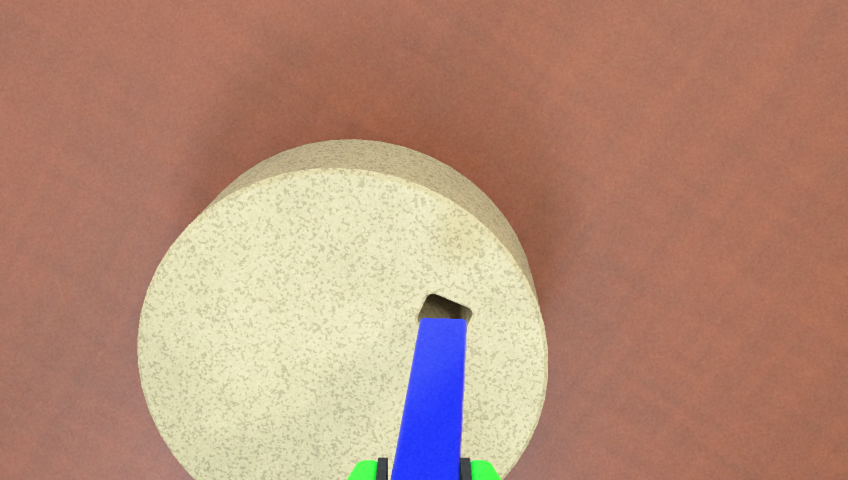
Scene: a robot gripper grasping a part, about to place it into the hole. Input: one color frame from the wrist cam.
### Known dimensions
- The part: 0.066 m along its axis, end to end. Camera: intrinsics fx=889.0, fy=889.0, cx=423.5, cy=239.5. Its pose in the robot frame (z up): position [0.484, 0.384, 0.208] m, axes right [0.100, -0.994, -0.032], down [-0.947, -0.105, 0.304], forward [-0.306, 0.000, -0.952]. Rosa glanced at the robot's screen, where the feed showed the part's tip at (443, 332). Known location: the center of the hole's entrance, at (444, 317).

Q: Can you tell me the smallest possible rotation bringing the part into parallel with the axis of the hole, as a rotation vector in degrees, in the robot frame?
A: [2, -1, 0]

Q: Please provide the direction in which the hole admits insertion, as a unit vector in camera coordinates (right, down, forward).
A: [0.03, -0.30, 0.95]

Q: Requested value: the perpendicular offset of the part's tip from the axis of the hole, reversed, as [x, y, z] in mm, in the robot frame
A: [-2.5, -0.4, 0.0]

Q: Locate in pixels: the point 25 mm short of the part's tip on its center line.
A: (436, 389)

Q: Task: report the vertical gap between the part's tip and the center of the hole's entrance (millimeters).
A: 14.2 mm

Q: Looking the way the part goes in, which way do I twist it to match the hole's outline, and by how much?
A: Clockwise, 24°

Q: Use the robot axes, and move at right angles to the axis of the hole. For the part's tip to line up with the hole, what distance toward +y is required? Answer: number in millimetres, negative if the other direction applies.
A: -0.4

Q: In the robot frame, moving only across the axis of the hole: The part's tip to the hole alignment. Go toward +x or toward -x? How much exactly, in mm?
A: -x, 2.5 mm

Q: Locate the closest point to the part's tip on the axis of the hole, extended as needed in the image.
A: (444, 344)

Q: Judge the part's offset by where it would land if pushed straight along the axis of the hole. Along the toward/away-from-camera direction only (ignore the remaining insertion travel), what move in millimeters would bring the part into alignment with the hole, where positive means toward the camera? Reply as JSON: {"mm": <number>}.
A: {"mm": -2.5}

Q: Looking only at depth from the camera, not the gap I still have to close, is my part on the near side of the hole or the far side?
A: It's on the near side.

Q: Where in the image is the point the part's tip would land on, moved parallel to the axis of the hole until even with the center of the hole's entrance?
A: (443, 306)

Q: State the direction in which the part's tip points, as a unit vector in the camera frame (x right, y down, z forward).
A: [0.07, -0.29, 0.95]

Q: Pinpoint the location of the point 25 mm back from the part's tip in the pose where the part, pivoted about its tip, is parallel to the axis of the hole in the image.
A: (441, 391)

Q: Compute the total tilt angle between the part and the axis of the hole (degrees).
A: 2 degrees
